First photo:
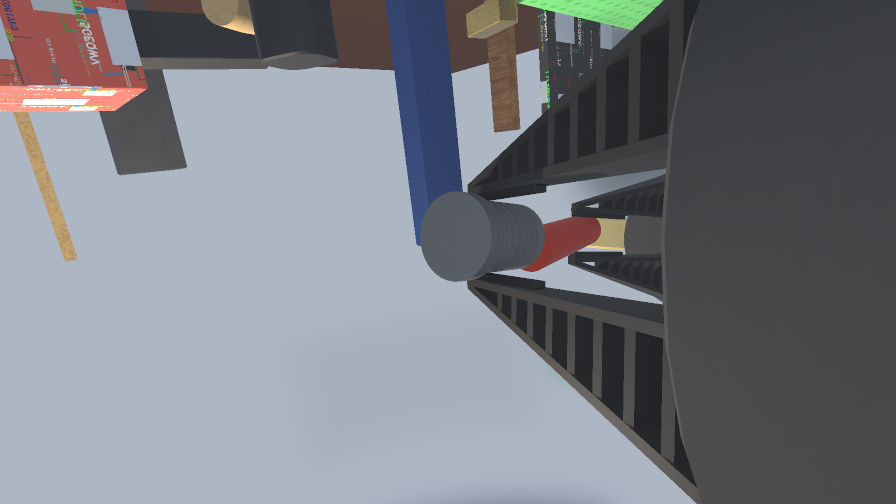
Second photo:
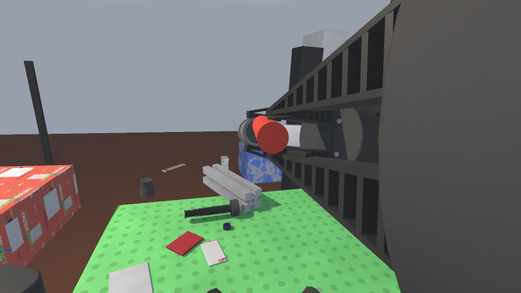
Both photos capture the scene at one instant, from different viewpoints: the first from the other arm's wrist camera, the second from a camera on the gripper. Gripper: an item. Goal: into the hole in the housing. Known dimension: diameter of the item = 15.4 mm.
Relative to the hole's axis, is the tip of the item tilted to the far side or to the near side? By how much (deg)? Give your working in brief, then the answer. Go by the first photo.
Tip at (529, 250)
50 mm back along its center line: (573, 233)
If it were straight, that would be at (582, 247)
The difference has a component of 8.6 px to the far side
At about 2.17 px/mm, that's 8.6 / 2.17 = 4.0 mm
Its rear end leans asin(4.0 / 50) = 5° that way, so its tip points to the near side
Answer: Near side, 5 degrees

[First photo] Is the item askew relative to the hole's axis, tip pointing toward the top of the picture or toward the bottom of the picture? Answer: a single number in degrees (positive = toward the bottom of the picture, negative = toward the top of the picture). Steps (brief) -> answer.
Tip at (529, 250)
50 mm back along its center line: (573, 233)
If it were straight, that would be at (582, 247)
The difference has a component of 14.0 px toward the top of the picture
At about 2.22 px/mm, that's 14.0 / 2.22 = 6.3 mm
Its rear end leans asin(6.3 / 50) = 7° that way, so its tip points toward the bottom of the picture
Answer: 7

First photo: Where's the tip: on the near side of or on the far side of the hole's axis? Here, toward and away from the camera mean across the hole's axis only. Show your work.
Tip at (529, 250), hole at (514, 236)
Gap along the axis ≈ 5.1 mm
Pushed straight in, it lands at (522, 250)
Its miss has a component of 7.2 px to the near side
Scale that way ≈ 2.56 px/mm
Offset = 7.2 / 2.56 = 2.8 mm
Answer: Near side
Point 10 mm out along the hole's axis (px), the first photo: (528, 236)
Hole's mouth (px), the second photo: (257, 131)
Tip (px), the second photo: (262, 125)
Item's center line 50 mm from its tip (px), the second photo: (269, 133)
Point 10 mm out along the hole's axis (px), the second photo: (259, 131)
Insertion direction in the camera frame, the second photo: [-0.16, -0.06, 0.99]
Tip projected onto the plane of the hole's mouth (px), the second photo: (261, 125)

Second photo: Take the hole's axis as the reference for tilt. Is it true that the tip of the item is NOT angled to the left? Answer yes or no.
yes
